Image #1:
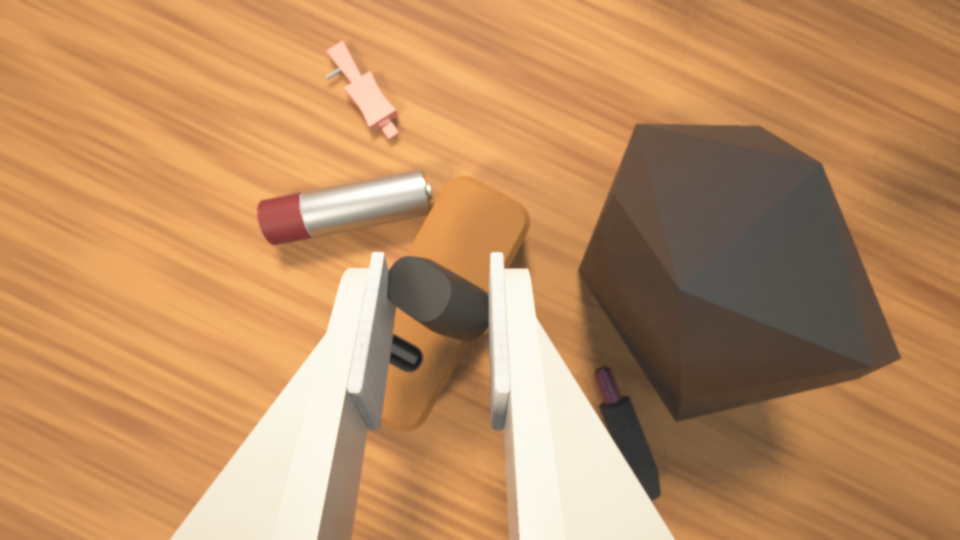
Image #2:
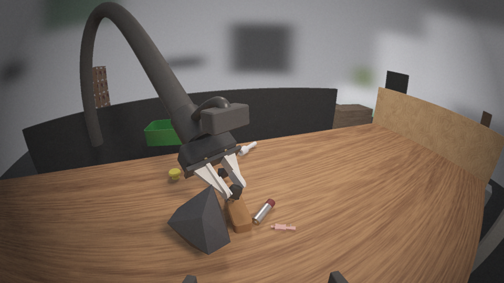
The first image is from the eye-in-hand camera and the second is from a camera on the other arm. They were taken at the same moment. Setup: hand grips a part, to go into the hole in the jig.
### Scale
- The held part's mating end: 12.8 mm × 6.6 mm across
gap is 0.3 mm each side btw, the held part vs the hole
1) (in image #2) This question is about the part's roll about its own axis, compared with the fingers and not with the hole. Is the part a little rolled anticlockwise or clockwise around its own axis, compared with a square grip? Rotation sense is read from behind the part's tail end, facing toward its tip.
Clockwise
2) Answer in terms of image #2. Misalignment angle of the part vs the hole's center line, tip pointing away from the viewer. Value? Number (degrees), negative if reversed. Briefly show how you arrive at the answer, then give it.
Tip at (229,201)
20 mm back along its center line: (235,190)
If it were straight, that would be at (228,190)
The difference has a component of 1.0 px away from the viewer
At about 0.47 px/mm, that's 1.0 / 0.47 = 2.1 mm
Its tail end leans asin(2.1 / 20) = 6° that way, so its tip points toward the viewer
Answer: -6
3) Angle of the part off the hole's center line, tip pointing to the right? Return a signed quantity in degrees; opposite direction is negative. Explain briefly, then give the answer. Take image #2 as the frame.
Tip at (229,201)
20 mm back along its center line: (235,190)
If it were straight, that would be at (228,190)
The difference has a component of 6.9 px to the right
At about 0.74 px/mm, that's 6.9 / 0.74 = 9.3 mm
Its tail end leans asin(9.3 / 20) = 28° that way, so its tip points to the left
Answer: -28
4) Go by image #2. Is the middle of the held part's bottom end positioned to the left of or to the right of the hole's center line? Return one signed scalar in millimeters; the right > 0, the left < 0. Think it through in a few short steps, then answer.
Tip at (229,201), hole at (235,198)
Gap along the axis ≈ 14.4 mm
Pushed straight in, it lands at (229,208)
Its miss has a component of 6.1 px to the left
Scale that way ≈ 0.67 px/mm
Offset = 6.1 / 0.67 = 9.1 mm
Answer: -9.1
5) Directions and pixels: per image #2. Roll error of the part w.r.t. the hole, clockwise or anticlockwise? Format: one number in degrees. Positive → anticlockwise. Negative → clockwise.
-2
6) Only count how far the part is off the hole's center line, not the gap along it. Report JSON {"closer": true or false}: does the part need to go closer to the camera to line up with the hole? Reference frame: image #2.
{"closer": false}
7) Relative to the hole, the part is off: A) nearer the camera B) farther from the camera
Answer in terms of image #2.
A
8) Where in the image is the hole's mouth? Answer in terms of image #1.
(399,352)
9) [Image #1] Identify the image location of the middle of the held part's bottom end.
(475,313)
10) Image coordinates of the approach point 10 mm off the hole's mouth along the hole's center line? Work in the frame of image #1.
(392,357)
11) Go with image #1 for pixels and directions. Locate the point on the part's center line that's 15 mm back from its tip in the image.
(446,300)
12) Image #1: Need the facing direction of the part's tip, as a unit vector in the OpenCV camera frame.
[0.42, 0.27, 0.87]
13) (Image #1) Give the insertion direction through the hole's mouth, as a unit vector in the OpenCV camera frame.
[0.00, 0.06, 1.00]
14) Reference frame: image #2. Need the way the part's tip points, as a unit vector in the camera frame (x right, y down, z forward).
[-0.45, 0.87, 0.21]
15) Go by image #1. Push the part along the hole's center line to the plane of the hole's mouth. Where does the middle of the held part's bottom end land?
(474,312)
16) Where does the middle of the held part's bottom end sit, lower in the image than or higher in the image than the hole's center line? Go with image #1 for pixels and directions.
Higher
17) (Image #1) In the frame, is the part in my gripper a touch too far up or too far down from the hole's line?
up
